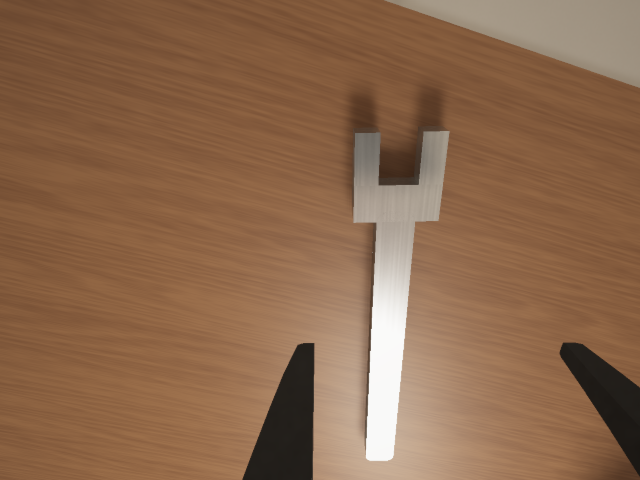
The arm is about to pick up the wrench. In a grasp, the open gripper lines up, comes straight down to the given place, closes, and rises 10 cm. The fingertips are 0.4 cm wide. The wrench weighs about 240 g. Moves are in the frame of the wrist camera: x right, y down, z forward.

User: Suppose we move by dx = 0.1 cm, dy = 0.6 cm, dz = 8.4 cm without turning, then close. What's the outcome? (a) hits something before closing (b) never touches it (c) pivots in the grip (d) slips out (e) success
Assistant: e

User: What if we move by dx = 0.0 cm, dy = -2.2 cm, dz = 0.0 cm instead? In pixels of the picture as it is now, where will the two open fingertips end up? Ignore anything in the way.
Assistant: [314, 262] and [561, 262]

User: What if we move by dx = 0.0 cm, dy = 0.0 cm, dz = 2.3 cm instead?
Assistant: [315, 328] and [516, 327]

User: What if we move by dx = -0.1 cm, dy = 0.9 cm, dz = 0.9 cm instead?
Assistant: [312, 373] and [538, 372]
